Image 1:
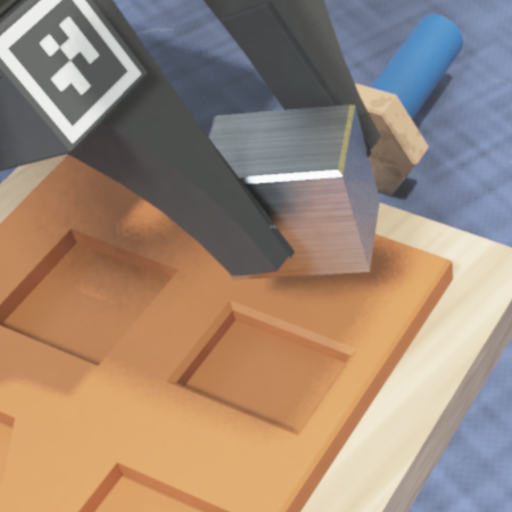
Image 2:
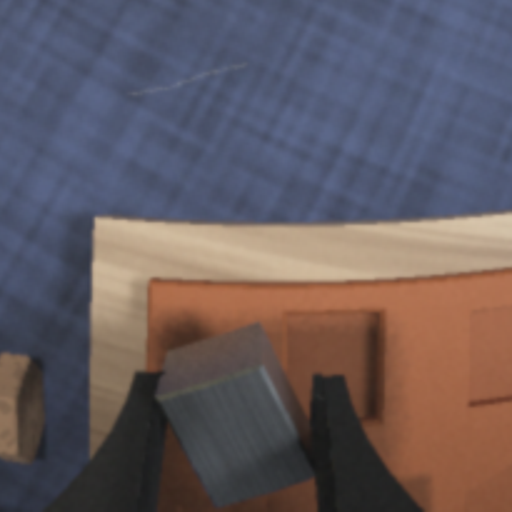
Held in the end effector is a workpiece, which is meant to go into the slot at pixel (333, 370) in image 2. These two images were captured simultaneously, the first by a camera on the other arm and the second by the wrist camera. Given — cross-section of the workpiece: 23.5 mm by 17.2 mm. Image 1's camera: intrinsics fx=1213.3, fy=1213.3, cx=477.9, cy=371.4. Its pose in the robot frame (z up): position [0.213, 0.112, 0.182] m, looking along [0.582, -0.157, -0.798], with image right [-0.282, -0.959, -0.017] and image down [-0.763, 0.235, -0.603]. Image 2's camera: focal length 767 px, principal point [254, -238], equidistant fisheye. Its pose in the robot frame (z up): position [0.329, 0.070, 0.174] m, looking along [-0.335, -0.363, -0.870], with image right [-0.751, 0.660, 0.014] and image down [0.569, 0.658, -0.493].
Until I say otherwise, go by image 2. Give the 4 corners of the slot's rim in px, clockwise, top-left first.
[287, 315], [380, 312], [378, 421], [285, 425]
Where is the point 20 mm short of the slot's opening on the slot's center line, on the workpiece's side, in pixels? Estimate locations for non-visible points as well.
[346, 399]
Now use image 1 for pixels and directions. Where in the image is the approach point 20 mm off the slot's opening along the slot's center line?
[242, 288]
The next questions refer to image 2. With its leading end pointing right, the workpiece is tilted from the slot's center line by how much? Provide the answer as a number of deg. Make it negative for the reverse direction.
1
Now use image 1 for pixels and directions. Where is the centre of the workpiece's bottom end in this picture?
[308, 242]
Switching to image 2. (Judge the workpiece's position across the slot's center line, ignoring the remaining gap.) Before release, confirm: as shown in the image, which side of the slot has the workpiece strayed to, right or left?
Left
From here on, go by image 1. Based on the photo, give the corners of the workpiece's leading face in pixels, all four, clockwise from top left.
[253, 215], [376, 206], [367, 271], [237, 279]
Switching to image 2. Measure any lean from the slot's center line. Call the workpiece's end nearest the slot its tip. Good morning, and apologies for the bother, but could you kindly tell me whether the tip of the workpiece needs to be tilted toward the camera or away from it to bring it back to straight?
Away
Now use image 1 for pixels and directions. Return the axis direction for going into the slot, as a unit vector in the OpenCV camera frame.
[0.02, 0.60, 0.80]
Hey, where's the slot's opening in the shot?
[262, 365]
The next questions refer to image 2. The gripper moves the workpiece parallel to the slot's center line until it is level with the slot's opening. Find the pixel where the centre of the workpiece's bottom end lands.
[239, 369]
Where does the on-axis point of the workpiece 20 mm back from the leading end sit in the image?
[238, 436]
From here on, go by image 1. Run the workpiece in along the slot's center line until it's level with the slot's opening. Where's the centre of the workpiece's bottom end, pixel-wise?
[318, 294]
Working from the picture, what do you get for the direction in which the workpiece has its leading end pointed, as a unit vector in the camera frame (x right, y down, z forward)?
[0.13, 0.64, 0.75]
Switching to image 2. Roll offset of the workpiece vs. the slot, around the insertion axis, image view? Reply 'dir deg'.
ccw 23
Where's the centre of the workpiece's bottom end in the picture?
[239, 388]
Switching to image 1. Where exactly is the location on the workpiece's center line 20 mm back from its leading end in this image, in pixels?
[278, 151]
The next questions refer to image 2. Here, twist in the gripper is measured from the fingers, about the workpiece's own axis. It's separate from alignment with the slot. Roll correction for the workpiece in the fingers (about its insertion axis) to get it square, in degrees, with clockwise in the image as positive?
23°
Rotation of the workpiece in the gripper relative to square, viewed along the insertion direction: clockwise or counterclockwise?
Counterclockwise
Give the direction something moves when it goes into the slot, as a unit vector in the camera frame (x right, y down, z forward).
[-0.01, 0.49, 0.87]
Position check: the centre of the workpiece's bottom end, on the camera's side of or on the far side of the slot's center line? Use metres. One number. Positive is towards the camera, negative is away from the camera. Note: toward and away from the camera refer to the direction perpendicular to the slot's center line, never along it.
0.004
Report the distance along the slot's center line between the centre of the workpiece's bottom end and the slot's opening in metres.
0.014 m
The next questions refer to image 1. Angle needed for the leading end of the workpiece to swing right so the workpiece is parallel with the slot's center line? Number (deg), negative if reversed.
-6
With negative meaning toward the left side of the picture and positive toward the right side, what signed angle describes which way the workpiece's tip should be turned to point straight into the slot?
-6°
